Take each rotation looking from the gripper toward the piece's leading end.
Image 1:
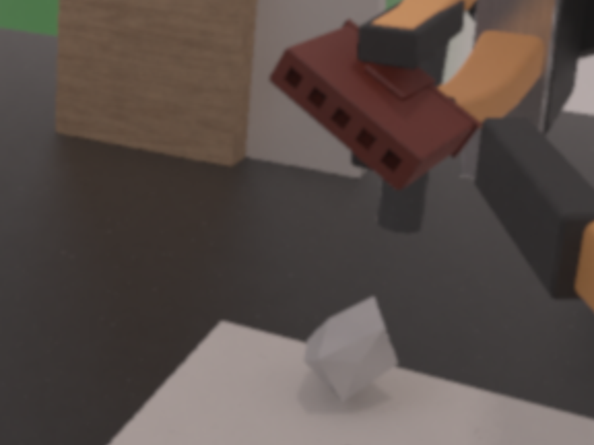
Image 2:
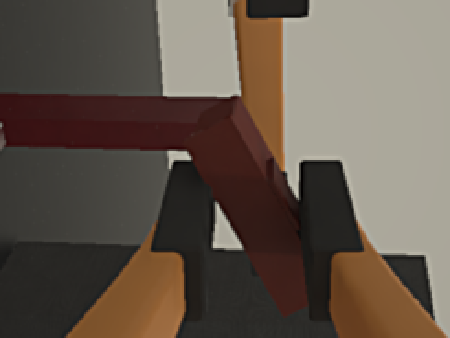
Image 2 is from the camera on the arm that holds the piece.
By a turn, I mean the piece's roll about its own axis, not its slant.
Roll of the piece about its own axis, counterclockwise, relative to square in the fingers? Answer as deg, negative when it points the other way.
29
